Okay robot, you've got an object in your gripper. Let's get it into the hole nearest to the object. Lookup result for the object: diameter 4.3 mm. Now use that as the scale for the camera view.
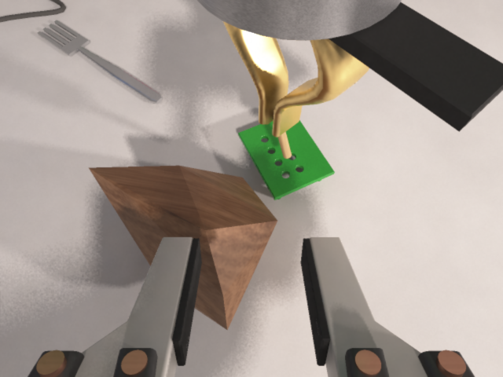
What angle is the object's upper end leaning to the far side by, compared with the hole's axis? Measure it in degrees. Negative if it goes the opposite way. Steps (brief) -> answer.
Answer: Lower end at (287, 156)
10 mm back along its center line: (283, 142)
If it were straight, that would be at (289, 145)
The difference has a component of 3.1 px to the far side
At about 1.72 px/mm, that's 3.1 / 1.72 = 1.8 mm
Its upper end leans asin(1.8 / 10) = 10° that way, so its lower end points to the near side
Answer: +10

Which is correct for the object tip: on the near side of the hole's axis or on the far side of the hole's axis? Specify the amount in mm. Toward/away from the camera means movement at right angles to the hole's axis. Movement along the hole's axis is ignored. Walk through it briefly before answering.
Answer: Lower end at (287, 156), hole at (285, 174)
Gap along the axis ≈ 21.5 mm
Pushed straight in, it lands at (284, 176)
Its miss has a component of 1.8 px to the near side
Scale that way ≈ 1.55 px/mm
Offset = 1.8 / 1.55 = 1.2 mm
Answer: Near side, 1.2 mm

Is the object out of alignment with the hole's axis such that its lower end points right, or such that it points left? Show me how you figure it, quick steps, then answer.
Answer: Lower end at (287, 156)
10 mm back along its center line: (283, 142)
If it were straight, that would be at (289, 145)
The difference has a component of 6.1 px left
At about 2.06 px/mm, that's 6.1 / 2.06 = 3.0 mm
Its upper end leans asin(3.0 / 10) = 17° that way, so its lower end points right
Answer: Right

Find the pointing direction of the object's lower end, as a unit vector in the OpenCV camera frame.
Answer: [0.26, 0.64, 0.72]

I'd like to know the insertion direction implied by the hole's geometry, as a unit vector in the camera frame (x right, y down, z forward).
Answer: [0.00, 0.46, 0.89]

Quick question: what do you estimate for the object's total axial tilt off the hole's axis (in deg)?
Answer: 20°

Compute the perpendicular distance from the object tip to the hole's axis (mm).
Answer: 1.4 mm
